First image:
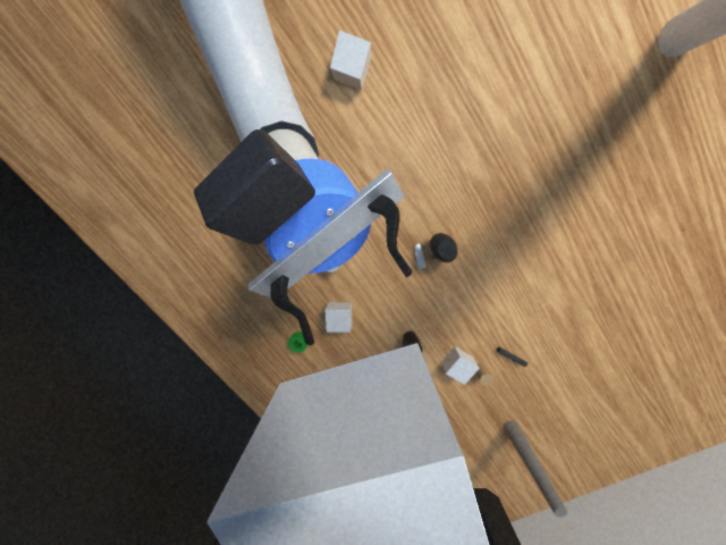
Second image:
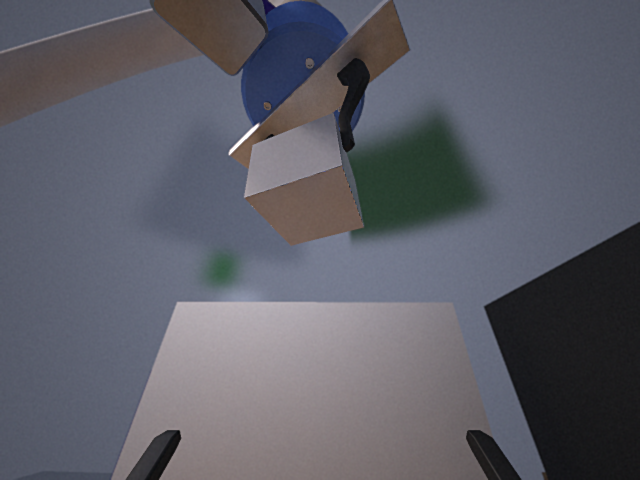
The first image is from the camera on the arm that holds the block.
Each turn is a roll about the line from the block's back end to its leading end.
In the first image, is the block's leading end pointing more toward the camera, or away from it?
Away
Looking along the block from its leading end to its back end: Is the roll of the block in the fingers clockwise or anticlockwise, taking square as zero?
Clockwise
